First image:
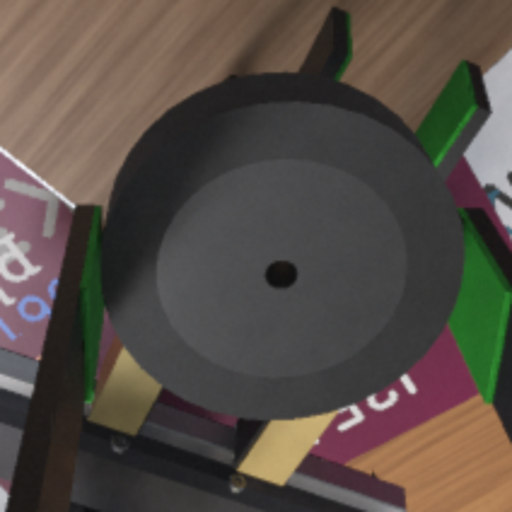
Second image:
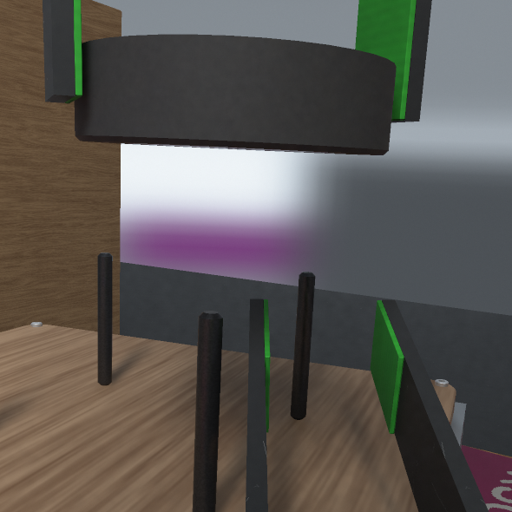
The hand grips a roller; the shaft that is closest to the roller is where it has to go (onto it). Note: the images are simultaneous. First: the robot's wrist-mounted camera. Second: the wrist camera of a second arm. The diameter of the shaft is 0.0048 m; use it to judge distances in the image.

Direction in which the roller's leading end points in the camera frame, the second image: [-0.05, 0.97, 0.24]
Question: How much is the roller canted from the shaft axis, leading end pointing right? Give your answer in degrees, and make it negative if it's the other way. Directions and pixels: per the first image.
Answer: 1.4
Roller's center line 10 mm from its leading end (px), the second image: [235, 90]
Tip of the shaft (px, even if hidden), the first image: [247, 148]
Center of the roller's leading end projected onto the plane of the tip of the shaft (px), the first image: [256, 164]
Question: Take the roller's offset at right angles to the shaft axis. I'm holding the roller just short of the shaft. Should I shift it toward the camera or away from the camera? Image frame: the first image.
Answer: I should shift it toward the camera.
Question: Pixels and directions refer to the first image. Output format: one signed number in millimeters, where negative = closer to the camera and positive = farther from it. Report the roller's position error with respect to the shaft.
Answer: 3.7
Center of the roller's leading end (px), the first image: [273, 231]
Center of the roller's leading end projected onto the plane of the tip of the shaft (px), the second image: [226, 315]
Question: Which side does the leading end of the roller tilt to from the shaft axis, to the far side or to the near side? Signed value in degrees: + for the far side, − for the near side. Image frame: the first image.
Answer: -1.8
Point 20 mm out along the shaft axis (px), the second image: [214, 207]
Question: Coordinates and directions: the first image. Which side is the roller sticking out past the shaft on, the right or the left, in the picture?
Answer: right
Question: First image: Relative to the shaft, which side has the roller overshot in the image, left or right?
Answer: Right
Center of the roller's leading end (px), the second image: [232, 148]
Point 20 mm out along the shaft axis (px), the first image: [256, 188]
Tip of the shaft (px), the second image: [210, 312]
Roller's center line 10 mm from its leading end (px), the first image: [278, 260]
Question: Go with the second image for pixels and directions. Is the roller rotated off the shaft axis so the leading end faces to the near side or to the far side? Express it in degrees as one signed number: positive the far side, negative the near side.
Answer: 2.3
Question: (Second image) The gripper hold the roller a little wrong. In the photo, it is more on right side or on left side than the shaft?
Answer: Right side
